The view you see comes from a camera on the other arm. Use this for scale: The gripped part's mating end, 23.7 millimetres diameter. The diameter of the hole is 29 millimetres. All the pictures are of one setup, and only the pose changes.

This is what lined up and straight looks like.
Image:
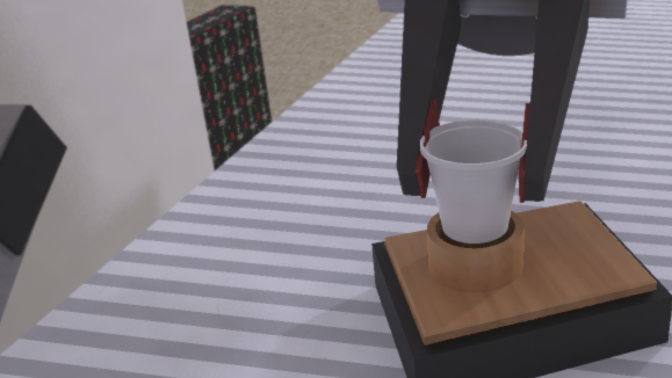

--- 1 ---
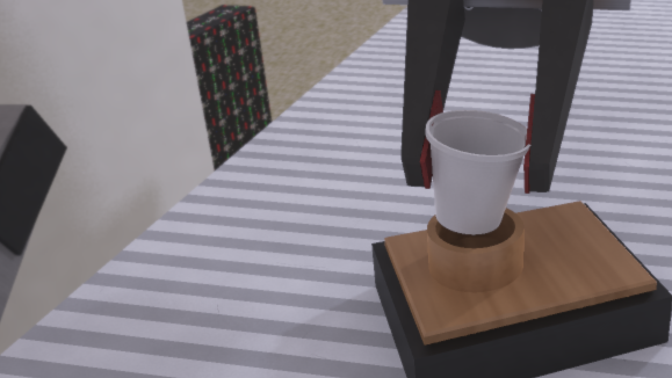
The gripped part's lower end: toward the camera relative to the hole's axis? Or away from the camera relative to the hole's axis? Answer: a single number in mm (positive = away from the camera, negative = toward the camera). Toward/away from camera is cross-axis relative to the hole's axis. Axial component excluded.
0
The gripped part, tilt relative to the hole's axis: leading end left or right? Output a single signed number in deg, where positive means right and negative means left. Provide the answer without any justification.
-8
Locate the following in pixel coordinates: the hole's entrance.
[475, 226]
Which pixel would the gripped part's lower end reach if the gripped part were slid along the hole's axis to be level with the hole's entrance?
[468, 226]

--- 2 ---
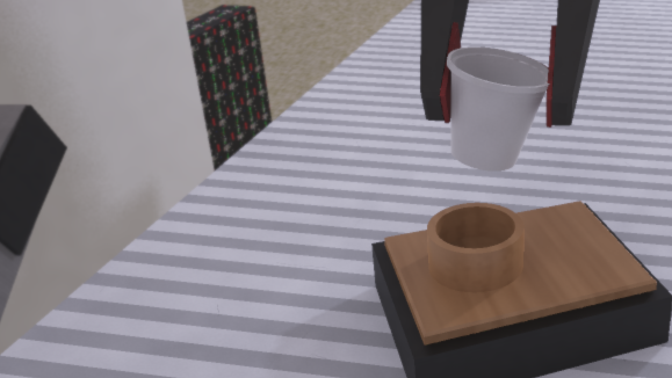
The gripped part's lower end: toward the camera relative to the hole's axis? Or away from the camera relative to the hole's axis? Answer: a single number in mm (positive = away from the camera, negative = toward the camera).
6
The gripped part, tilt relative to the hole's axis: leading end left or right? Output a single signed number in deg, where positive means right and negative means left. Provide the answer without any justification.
-11
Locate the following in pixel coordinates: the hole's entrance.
[475, 226]
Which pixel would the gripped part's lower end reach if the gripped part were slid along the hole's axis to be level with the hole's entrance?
[484, 217]

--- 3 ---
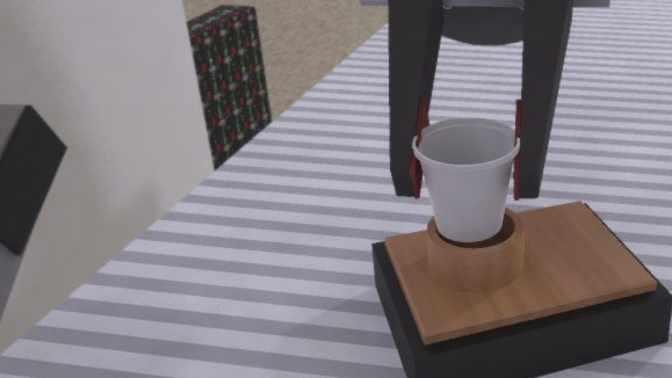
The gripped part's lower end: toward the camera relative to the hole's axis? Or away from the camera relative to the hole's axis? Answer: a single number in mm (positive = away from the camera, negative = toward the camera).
1
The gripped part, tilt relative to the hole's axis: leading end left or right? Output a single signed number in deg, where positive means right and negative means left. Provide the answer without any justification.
1
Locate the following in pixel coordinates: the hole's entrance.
[475, 226]
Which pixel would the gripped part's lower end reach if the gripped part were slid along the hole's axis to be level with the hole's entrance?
[469, 225]

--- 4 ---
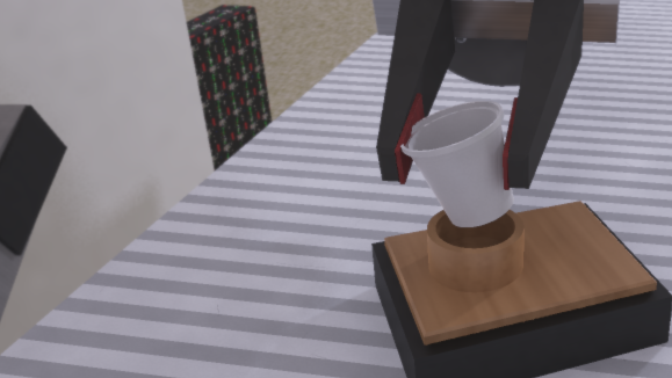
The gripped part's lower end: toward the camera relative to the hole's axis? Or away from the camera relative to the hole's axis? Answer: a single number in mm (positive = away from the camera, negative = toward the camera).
-1
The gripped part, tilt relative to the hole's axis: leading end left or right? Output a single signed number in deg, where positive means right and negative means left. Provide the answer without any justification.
17
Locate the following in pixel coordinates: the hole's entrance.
[475, 226]
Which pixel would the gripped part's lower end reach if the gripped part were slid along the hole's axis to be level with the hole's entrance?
[482, 227]
